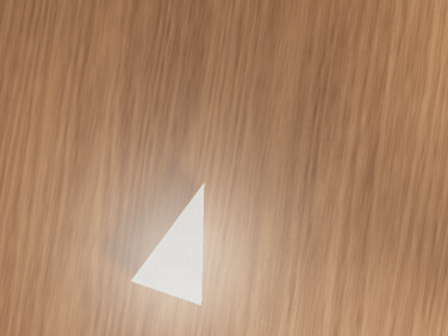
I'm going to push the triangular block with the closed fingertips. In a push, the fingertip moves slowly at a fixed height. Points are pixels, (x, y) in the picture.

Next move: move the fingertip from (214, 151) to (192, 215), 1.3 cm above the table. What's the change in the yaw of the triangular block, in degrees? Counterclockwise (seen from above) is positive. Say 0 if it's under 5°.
0
